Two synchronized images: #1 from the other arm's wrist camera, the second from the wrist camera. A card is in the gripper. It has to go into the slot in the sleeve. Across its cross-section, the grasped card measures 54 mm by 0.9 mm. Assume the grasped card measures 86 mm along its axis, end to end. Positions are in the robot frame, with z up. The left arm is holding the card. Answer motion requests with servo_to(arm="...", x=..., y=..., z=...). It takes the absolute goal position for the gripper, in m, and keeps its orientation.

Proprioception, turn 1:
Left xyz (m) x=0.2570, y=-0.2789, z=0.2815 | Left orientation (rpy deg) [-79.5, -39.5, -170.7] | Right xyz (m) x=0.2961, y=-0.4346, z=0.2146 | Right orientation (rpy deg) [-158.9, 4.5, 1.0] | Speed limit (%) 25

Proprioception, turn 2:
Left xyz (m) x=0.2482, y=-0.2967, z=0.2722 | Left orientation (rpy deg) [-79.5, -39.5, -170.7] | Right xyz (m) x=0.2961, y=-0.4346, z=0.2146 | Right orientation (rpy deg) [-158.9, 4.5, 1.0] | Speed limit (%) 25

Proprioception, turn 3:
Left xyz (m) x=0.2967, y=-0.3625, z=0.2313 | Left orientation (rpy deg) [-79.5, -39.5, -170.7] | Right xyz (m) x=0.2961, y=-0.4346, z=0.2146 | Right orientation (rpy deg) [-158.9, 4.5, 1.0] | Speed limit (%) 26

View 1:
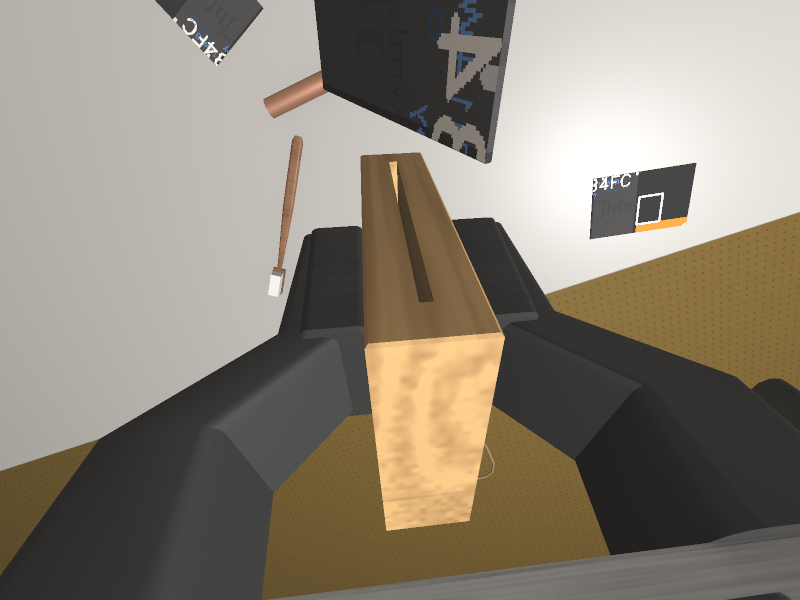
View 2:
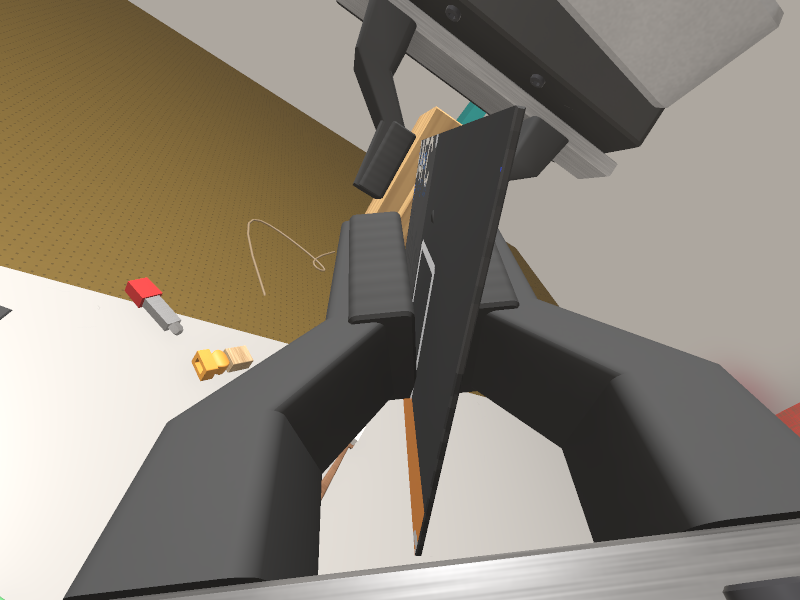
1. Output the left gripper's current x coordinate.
0.2967
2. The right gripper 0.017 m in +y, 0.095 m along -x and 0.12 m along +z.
servo_to(arm="right", x=0.2011, y=-0.4176, z=0.3346)
